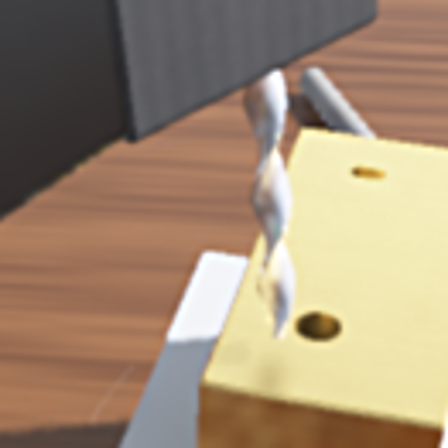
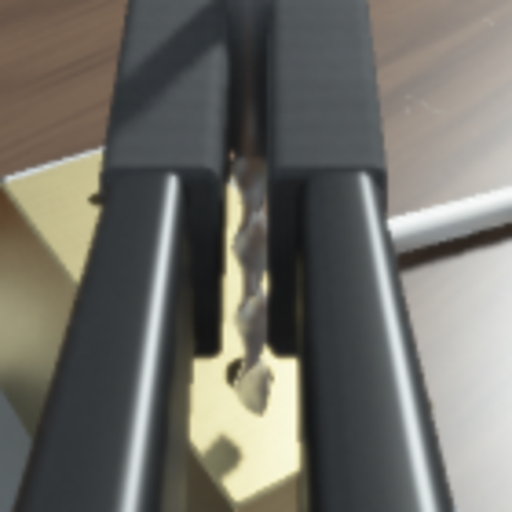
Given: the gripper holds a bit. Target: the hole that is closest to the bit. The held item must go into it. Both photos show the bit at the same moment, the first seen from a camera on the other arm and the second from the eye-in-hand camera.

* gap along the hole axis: 3 mm
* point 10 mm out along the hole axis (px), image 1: [328, 242]
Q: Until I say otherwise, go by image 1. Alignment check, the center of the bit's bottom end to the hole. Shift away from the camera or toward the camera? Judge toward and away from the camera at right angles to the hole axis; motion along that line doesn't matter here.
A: away
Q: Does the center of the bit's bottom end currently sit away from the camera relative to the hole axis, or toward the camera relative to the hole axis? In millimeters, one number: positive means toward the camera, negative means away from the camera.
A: 4
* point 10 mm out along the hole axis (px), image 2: [261, 301]
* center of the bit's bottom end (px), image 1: [278, 328]
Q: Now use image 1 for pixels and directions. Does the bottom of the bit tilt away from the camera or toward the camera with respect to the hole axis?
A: toward
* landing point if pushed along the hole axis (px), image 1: [276, 349]
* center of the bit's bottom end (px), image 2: [251, 404]
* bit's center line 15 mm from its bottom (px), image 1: [269, 188]
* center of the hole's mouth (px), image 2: [249, 375]
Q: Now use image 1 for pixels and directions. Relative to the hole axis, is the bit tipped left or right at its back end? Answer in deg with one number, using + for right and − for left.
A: -8
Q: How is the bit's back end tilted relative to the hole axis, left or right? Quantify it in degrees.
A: 8° left
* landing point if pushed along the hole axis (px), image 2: [248, 422]
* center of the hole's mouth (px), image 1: [318, 326]
